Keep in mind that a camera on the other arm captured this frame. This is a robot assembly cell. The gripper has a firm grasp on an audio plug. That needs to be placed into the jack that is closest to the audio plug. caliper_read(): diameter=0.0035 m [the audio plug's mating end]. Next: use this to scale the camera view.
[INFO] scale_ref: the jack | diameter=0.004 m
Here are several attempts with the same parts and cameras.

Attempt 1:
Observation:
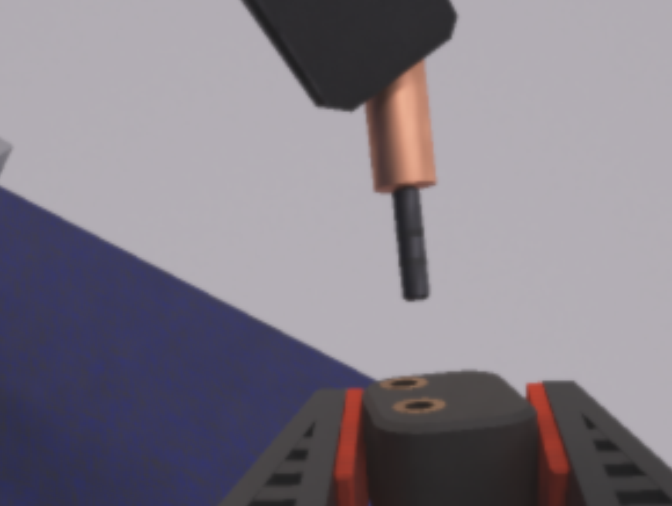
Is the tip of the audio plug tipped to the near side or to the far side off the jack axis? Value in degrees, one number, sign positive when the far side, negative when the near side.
-11
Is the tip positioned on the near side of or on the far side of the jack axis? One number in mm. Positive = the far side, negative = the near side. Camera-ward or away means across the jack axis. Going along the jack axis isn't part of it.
-2.7
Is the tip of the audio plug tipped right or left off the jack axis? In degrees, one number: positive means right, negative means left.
3
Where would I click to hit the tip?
(416, 300)
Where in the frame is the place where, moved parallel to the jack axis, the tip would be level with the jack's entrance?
(422, 411)

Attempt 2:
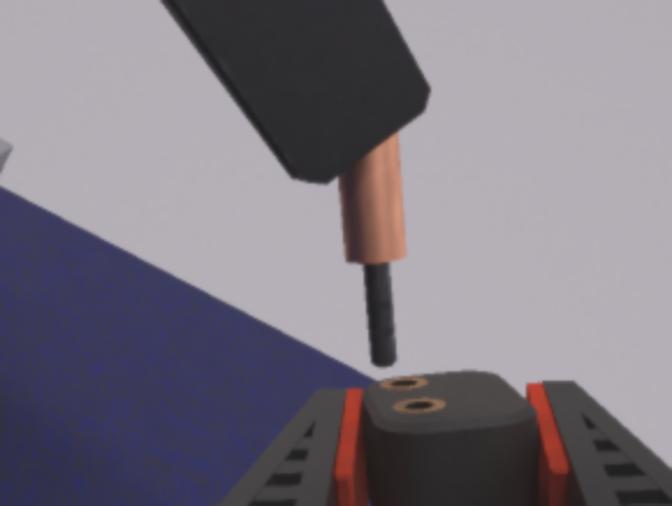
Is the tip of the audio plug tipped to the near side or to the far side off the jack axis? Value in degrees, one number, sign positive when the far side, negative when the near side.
2
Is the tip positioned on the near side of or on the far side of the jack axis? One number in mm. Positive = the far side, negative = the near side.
0.5
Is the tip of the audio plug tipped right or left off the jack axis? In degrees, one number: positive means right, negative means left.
1
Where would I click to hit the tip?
(384, 365)
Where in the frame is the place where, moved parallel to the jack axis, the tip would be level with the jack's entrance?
(387, 406)

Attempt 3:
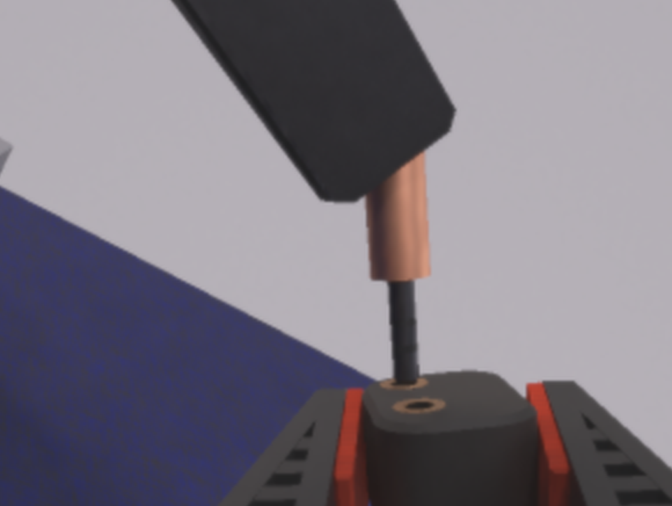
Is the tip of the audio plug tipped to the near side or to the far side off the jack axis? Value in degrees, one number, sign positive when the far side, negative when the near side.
0
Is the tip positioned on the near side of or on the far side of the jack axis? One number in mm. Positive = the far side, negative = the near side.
2.4
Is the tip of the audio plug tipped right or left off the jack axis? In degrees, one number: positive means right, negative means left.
0
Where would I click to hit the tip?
(406, 381)
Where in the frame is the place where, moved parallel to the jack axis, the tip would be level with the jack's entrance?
(407, 401)

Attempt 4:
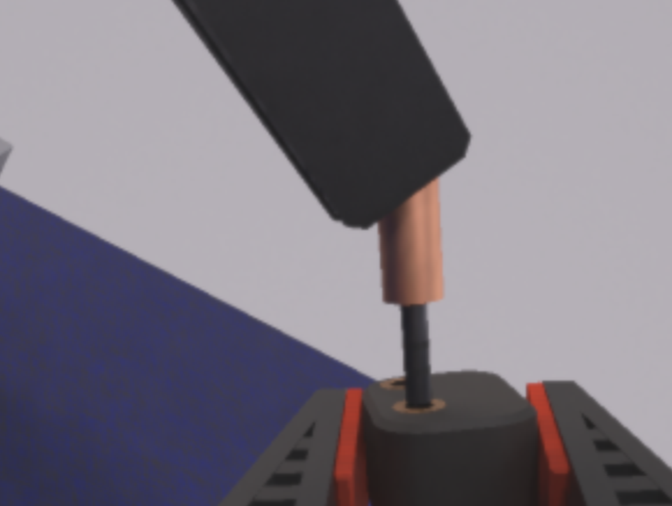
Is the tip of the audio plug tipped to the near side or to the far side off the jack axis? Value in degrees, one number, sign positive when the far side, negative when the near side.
0
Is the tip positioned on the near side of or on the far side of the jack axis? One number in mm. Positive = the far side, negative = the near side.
0.0
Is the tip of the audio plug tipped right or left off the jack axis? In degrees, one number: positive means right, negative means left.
0
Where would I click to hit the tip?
(419, 404)
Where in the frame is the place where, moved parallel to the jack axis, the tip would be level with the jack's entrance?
(419, 405)
